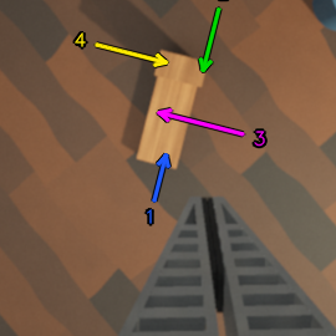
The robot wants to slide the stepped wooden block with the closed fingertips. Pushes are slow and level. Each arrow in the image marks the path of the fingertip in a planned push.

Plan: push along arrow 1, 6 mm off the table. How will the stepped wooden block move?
It slides along with almost no turn.
